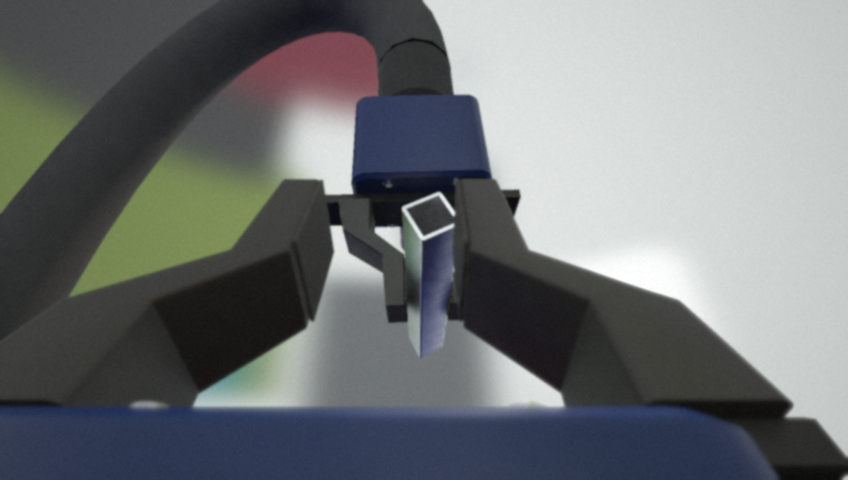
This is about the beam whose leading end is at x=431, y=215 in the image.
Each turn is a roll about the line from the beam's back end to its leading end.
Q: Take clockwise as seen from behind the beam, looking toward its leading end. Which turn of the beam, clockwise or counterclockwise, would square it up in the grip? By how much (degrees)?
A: Counterclockwise, 25°
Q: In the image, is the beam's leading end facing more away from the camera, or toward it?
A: Toward
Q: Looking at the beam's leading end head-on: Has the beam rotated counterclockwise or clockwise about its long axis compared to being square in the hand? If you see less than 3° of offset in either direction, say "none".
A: Counterclockwise
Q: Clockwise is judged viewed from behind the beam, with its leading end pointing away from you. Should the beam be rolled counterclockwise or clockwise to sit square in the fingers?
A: Counterclockwise
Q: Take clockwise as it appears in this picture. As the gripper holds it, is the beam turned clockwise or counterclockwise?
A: Counterclockwise
